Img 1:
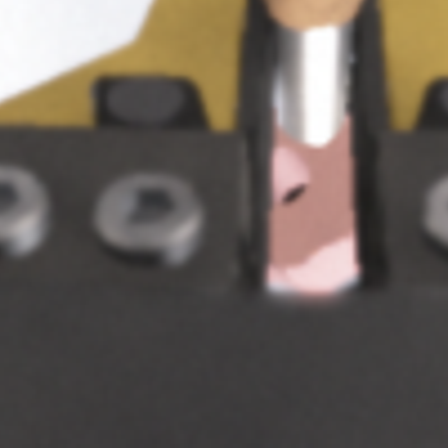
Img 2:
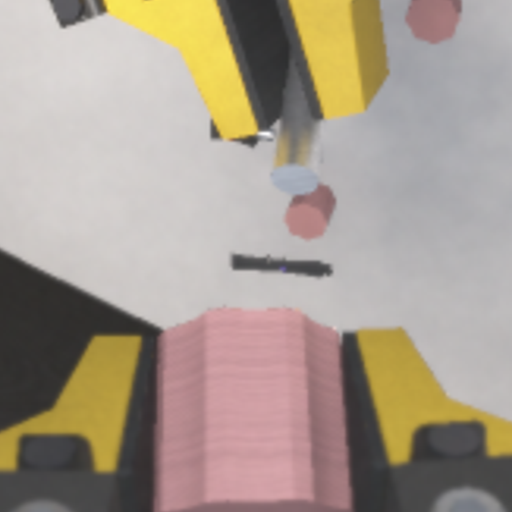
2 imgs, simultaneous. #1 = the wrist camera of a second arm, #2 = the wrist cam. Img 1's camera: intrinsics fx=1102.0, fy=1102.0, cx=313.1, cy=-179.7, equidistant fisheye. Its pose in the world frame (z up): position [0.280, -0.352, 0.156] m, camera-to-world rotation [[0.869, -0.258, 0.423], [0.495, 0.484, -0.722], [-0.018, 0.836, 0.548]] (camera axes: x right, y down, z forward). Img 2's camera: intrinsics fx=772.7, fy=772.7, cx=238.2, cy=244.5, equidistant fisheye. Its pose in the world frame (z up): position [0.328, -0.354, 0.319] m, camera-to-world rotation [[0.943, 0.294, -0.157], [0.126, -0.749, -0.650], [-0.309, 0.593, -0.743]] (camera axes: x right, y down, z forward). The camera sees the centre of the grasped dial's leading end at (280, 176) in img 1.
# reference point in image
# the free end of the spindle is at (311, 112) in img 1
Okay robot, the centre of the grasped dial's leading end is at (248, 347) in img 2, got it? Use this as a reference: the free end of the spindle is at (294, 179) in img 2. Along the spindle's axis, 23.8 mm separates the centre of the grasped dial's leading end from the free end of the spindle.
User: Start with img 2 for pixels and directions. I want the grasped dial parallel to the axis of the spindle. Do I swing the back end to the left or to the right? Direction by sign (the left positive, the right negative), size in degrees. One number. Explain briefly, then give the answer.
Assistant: Leading end at (248, 347)
10 mm back along its center line: (251, 426)
If it were straight, that would be at (235, 425)
The difference has a component of 15.2 px to the right
At about 8.79 px/mm, that's 15.2 / 8.79 = 1.7 mm
Its back end leans asin(1.7 / 10) = 10° that way, so its leading end points to the left
=> 10
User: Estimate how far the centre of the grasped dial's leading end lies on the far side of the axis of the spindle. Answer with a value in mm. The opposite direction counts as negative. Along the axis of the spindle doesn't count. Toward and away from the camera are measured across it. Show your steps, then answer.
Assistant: Img 2: leading end at (248, 347), spindle at (294, 179)
Img 1: leading end at (280, 176), spindle at (311, 112)
Let g be the gap along the axis, d the offset away from img 2's camera, and s the offset to the right in img 2
s ≈ -2.5 mm
In img 2 it looks 20.4 mm out along the axis: 0.8 g + 0.6 d + 0.01 s = 20.4
In img 1 it looks 7.5 mm out along the axis: 0.36 g - 0.81 d - 0.46 s = 7.5
Solving: g = 23.6 mm, d = 2.6 mm
=> 2.6
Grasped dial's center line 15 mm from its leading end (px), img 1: (301, 203)
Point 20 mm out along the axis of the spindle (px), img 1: (309, 175)
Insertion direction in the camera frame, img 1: [0.01, -0.59, -0.81]
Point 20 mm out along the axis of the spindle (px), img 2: (275, 313)
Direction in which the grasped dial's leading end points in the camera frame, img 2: [-0.02, -0.84, 0.54]
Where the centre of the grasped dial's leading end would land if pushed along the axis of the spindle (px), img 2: (274, 188)
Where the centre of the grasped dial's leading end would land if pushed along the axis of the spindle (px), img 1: (275, 101)
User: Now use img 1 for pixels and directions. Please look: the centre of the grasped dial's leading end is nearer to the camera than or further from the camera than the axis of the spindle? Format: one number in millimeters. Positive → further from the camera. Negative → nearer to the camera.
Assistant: 1.1
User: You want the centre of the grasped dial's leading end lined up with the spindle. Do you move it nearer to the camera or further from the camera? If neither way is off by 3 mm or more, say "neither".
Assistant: neither
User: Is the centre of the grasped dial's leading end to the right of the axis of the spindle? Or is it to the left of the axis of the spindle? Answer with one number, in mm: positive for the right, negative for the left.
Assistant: -3.4
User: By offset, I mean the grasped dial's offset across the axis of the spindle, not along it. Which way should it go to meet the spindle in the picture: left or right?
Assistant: Right
